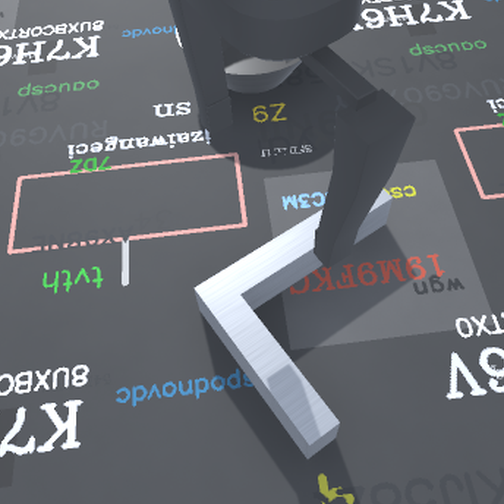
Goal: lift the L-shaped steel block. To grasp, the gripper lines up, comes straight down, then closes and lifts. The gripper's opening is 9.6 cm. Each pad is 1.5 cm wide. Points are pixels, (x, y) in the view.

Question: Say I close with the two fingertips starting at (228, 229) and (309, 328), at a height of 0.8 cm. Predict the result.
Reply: It's held firmly, and lifts cleanly.
